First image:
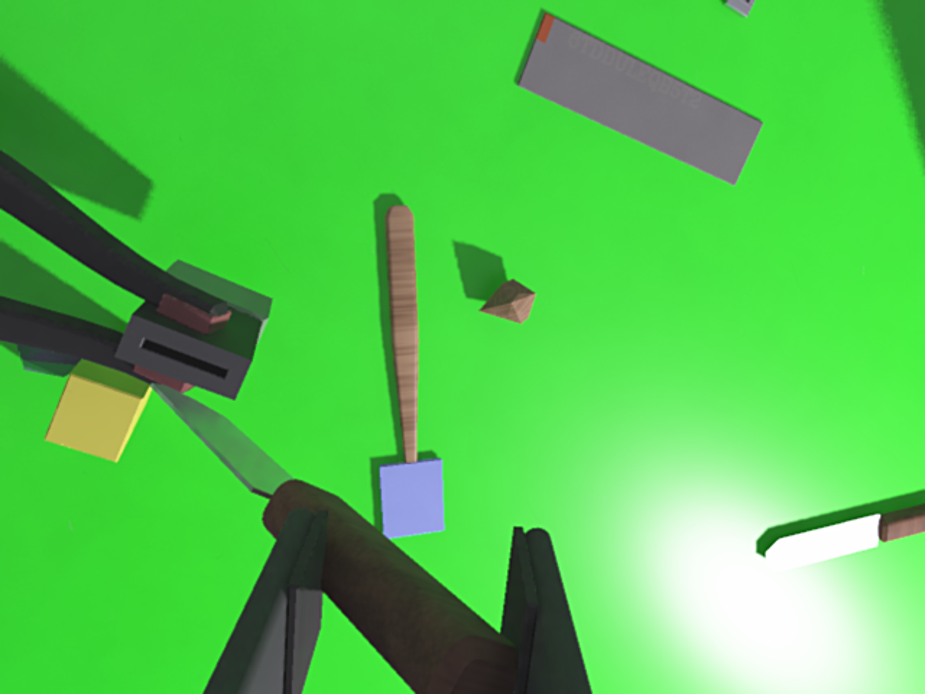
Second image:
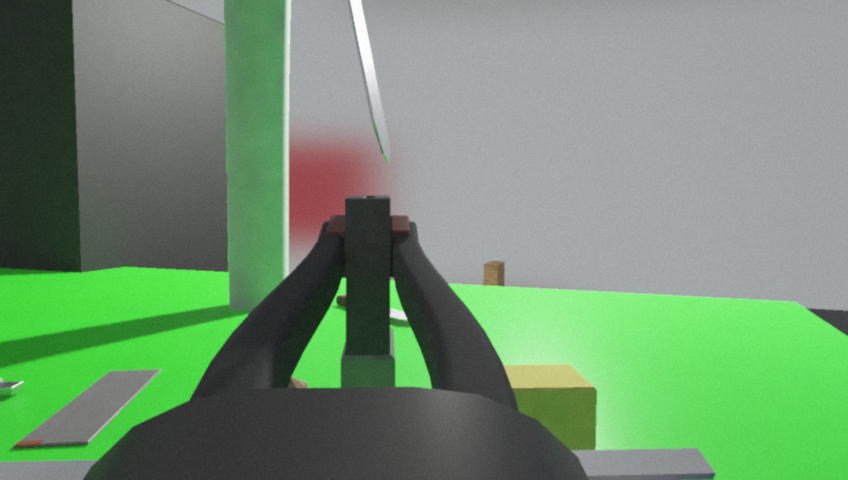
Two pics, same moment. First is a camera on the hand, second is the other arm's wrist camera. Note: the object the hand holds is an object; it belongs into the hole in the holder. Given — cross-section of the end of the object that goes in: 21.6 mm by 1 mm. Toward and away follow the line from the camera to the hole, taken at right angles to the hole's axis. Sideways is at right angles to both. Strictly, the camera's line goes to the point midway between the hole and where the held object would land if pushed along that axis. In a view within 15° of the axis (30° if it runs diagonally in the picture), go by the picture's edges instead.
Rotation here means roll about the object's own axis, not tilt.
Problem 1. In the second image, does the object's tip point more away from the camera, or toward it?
Toward

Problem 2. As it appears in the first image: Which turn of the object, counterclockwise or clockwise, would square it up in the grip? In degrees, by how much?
31° counterclockwise

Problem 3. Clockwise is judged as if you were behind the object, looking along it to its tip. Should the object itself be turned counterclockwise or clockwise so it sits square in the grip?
Counterclockwise

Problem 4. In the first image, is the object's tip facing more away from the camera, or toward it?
Away

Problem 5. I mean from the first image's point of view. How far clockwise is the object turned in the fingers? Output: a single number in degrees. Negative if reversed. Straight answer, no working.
31

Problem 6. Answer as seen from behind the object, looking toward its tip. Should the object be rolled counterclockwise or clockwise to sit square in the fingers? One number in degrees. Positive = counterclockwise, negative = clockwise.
31
